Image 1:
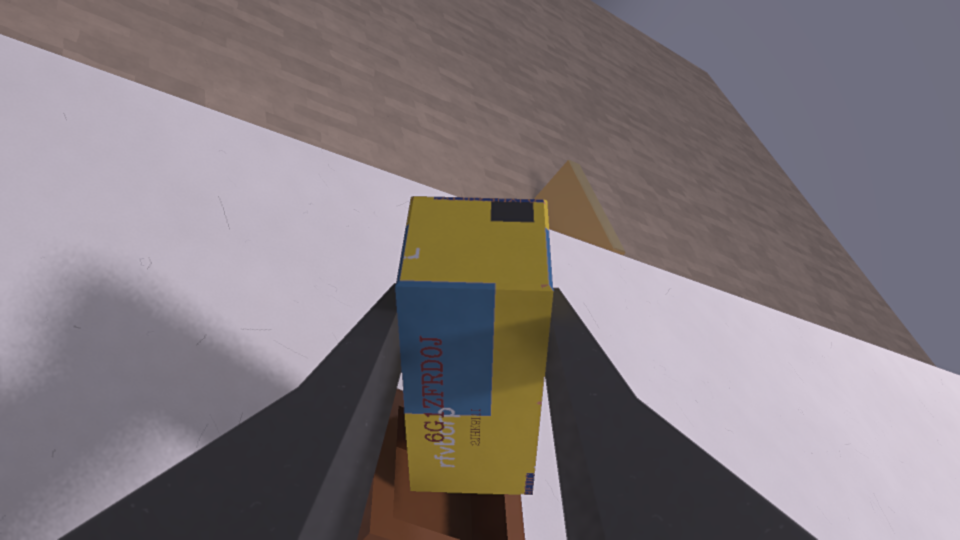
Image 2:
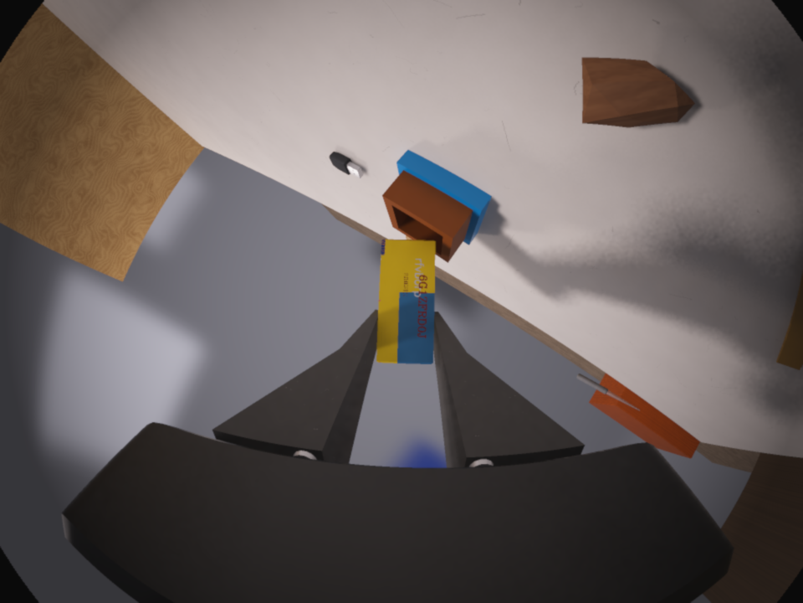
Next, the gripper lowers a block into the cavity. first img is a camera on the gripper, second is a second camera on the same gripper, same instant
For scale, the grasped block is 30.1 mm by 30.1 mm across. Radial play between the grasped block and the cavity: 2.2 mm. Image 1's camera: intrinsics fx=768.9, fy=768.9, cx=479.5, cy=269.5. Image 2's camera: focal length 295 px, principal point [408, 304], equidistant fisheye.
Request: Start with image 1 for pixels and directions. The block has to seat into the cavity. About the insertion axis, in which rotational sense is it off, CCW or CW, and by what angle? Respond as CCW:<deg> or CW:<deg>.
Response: CW:4

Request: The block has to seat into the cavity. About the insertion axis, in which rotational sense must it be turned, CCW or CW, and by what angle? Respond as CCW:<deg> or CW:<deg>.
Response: CCW:4

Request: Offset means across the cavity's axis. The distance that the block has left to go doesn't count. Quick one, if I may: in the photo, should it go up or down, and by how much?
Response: Down, 2 mm

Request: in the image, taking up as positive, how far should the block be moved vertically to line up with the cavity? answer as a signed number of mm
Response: -2 mm

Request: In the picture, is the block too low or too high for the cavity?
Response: It's too high in the picture.

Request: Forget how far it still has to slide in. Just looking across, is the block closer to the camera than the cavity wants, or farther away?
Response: farther away

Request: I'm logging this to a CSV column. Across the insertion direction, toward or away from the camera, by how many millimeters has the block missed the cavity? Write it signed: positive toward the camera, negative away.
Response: -3

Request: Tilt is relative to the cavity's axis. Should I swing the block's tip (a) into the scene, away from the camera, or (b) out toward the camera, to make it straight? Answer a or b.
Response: b

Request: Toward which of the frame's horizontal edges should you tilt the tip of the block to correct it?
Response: Toward the top edge

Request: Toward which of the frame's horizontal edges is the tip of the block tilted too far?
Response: Toward the bottom edge
